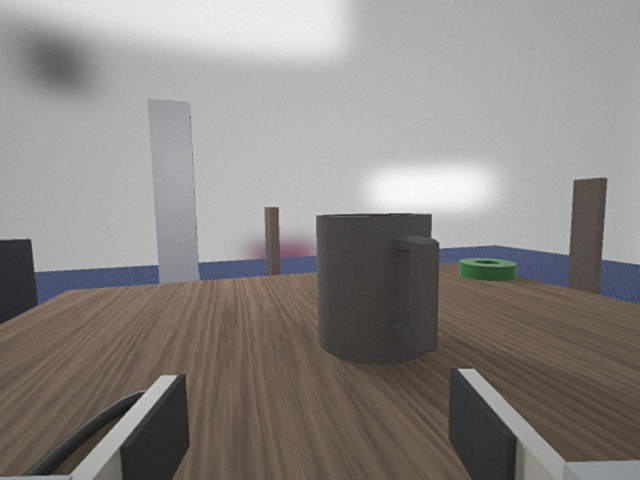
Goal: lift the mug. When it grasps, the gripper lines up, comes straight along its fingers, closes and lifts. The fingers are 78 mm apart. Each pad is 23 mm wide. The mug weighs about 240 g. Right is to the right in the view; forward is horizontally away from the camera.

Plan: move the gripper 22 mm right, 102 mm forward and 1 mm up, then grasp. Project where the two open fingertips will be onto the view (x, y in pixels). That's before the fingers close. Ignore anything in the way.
[291, 303] and [418, 301]

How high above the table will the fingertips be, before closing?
41 mm

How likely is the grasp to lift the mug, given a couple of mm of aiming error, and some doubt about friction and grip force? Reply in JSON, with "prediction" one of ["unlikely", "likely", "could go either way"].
{"prediction": "unlikely"}

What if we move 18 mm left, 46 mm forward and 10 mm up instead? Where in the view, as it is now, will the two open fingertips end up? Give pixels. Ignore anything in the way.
[187, 323] and [366, 319]

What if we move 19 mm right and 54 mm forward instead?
[277, 337] and [444, 333]

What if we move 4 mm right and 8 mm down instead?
[203, 433] and [461, 427]
